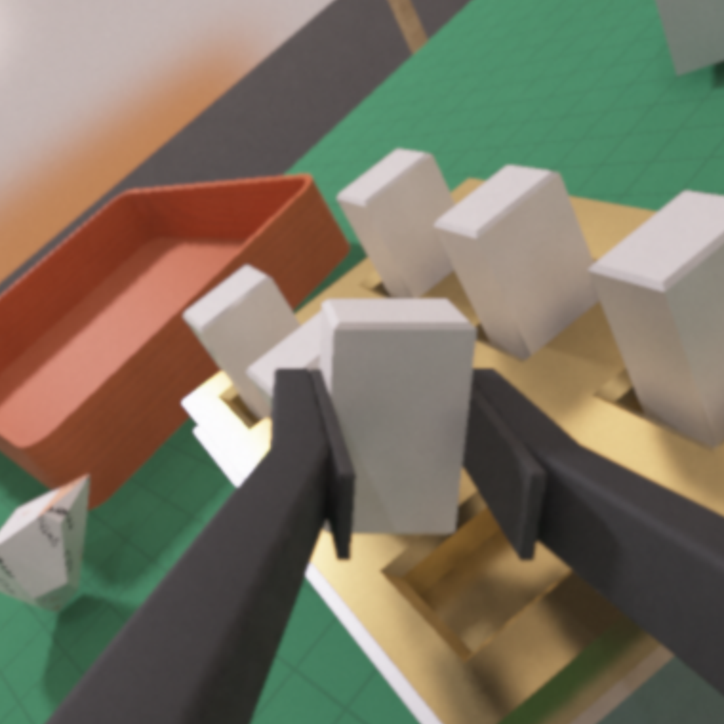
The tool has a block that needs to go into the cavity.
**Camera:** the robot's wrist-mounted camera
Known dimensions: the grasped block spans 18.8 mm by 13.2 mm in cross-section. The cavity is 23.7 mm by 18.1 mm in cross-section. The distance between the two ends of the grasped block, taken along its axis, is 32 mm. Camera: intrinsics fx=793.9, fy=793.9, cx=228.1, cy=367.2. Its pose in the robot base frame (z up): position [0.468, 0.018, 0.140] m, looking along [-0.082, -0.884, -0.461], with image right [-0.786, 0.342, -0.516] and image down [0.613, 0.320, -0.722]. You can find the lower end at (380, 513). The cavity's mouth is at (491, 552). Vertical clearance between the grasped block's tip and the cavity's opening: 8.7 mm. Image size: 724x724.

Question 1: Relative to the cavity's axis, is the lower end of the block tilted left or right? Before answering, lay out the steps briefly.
Lower end at (380, 513)
30 mm back along its center line: (394, 323)
If it were straight, that would be at (285, 371)
The difference has a component of 119.0 px right
At about 7.39 px/mm, that's 119.0 / 7.39 = 16.1 mm
Its rear end leans asin(16.1 / 30) = 32° that way, so its lower end points left
Answer: left
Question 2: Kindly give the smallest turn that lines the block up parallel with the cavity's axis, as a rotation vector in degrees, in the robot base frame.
[0, 33, 0]
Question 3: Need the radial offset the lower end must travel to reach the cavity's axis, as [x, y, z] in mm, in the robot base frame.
[-8.6, 11.2, 0.0]
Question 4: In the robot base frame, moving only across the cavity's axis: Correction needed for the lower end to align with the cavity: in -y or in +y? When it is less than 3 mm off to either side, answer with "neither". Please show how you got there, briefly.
Move right ≈ 10.8 mm, along [-0.98, 0.21, 0.00]
Move away from the camera ≈ -9.1 mm, along [-0.21, -0.98, 0.00]
y: 10.8 × 0.21 + -9.1 × -0.98 = 11.2 mm
Answer: +y
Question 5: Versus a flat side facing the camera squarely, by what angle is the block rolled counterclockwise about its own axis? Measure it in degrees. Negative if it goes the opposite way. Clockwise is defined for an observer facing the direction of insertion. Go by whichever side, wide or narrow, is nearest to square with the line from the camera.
12
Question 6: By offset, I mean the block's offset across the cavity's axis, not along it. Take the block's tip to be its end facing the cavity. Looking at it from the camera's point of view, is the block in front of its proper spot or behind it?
behind
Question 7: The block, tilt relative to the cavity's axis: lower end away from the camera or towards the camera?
towards
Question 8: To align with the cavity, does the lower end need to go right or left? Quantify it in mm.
right, 10.8 mm
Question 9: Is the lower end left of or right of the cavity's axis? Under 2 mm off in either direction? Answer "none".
left
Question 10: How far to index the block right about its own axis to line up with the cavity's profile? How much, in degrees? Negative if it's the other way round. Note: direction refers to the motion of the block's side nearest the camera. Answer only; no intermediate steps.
20
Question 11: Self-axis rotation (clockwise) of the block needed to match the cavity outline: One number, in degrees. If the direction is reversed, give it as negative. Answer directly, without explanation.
-20
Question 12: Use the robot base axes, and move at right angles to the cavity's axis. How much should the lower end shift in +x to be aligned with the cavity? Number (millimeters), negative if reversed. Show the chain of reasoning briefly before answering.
Move right ≈ 10.8 mm, along [-0.98, 0.21, 0.00]
Move away from the camera ≈ -9.1 mm, along [-0.21, -0.98, 0.00]
x: 10.8 × -0.98 + -9.1 × -0.21 = -8.7 mm
Answer: -8.7
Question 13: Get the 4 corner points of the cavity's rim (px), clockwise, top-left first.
(395, 569), (512, 473), (599, 531), (466, 643)
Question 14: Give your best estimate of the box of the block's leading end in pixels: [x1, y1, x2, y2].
[320, 495, 446, 534]
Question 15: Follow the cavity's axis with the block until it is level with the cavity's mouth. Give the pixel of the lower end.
(404, 549)
